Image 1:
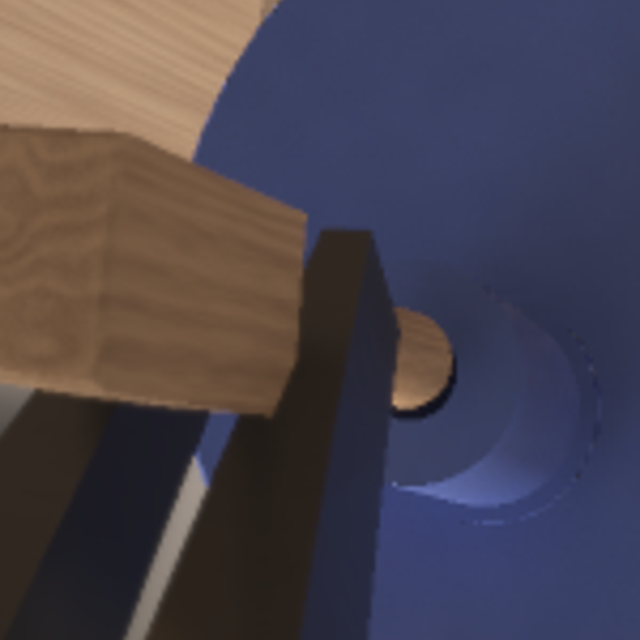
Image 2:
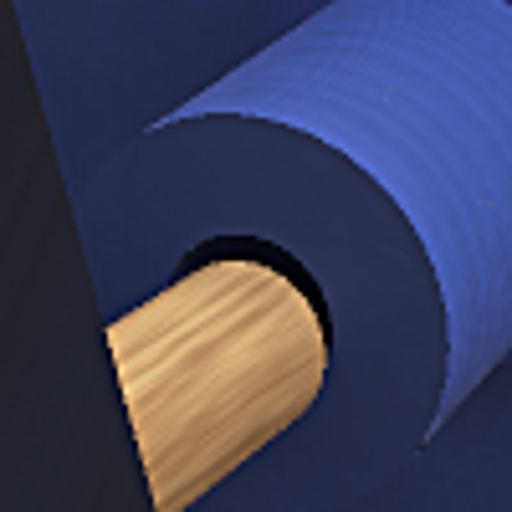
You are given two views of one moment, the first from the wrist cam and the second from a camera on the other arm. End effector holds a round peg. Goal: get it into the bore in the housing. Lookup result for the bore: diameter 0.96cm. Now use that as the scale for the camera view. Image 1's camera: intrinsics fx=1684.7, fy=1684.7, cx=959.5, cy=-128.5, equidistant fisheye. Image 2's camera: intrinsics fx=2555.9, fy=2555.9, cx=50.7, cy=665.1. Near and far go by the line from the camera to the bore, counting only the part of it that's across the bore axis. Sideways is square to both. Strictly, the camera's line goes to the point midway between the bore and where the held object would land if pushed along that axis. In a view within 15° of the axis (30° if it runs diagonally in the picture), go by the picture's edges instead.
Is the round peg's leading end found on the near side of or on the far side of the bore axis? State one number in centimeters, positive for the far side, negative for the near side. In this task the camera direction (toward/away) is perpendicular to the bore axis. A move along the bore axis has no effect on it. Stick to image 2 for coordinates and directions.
0.06
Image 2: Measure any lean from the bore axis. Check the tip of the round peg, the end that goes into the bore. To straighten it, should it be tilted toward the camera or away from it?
Toward the camera
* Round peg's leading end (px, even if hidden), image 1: x=408, y=360
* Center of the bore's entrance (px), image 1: x=410, y=371
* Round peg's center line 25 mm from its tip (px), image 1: x=311, y=336
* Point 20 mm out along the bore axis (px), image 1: x=339, y=336
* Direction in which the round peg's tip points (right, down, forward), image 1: [0.01, 0.35, 0.94]
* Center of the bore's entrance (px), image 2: x=247, y=321
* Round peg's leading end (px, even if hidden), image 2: x=247, y=344
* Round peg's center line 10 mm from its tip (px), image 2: x=165, y=403
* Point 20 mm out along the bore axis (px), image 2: x=71, y=475
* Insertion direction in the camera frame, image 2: [0.47, -0.46, 0.75]
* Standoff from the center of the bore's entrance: 0.05 cm
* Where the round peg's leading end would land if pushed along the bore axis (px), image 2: x=250, y=341
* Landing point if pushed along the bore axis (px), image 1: x=409, y=360
